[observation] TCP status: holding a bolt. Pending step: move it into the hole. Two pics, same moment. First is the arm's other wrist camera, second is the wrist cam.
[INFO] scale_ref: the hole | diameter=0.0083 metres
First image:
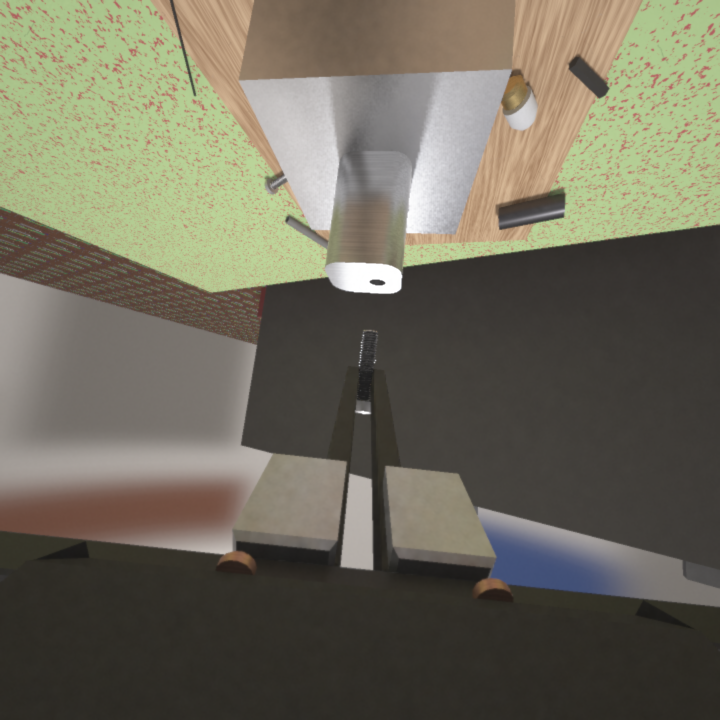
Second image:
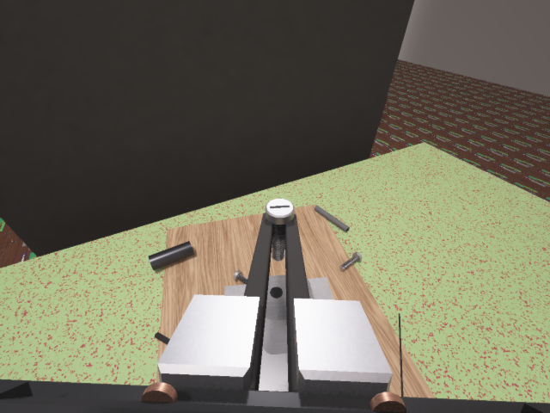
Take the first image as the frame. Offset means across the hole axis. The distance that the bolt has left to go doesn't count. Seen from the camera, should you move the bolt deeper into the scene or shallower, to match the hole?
Shallower
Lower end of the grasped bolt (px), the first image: [370, 331]
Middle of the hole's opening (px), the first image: [377, 282]
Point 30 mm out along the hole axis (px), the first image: [370, 344]
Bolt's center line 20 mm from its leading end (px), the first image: [366, 371]
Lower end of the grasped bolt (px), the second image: [278, 256]
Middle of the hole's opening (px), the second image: [276, 292]
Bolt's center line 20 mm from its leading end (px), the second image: [278, 234]
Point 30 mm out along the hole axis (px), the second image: [277, 263]
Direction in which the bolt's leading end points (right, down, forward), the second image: [-0.02, 0.76, 0.65]
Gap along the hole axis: 21 mm
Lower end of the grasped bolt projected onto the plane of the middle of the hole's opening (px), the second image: [277, 276]
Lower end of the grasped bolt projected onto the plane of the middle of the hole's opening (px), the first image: [374, 292]
